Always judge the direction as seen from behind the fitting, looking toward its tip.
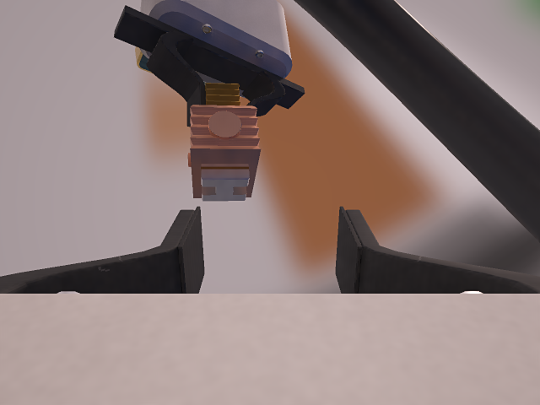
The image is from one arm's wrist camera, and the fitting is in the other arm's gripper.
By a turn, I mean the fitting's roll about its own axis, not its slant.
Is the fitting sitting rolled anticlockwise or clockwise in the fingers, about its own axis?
clockwise
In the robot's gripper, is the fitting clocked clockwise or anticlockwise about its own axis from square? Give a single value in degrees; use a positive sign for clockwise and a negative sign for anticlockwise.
27
